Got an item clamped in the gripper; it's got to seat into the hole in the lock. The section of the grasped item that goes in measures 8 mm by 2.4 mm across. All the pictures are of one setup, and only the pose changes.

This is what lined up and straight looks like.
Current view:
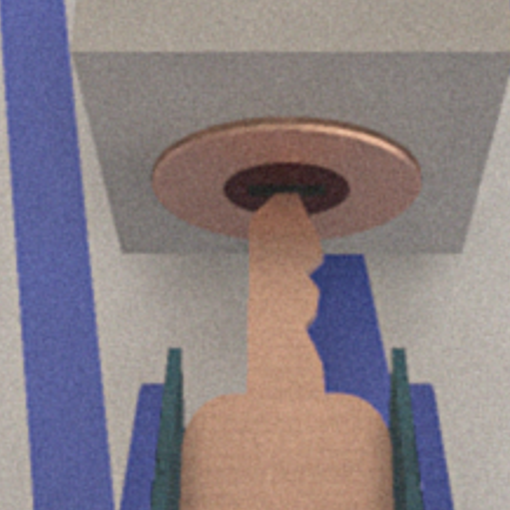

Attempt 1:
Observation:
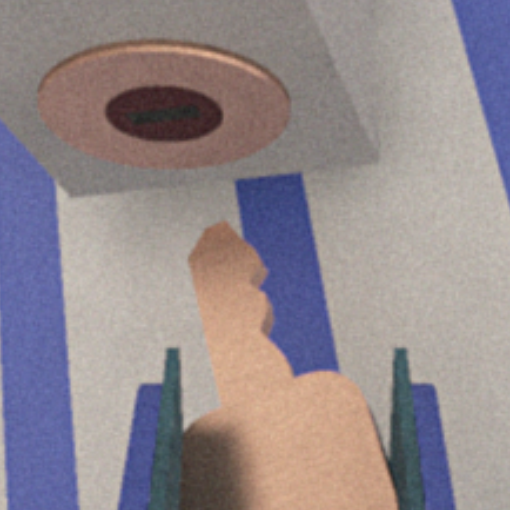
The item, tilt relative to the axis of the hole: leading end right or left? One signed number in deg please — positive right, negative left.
-13

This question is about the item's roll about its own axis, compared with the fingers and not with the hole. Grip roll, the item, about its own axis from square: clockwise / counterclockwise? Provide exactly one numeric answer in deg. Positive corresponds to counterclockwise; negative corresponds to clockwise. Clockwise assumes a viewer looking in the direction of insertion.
18

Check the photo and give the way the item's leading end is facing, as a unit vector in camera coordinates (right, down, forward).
[-0.23, -0.67, 0.71]

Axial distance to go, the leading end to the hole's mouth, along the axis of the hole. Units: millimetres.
14 mm

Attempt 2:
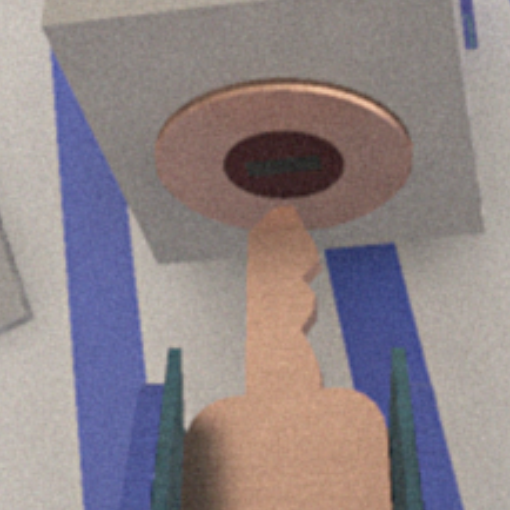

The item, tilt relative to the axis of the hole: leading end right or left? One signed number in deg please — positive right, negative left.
0

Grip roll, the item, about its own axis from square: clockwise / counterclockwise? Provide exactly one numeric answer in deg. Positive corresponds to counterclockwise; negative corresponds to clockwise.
10

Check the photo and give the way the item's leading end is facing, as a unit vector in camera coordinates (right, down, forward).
[0.00, -0.75, 0.66]

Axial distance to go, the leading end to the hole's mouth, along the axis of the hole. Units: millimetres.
6 mm
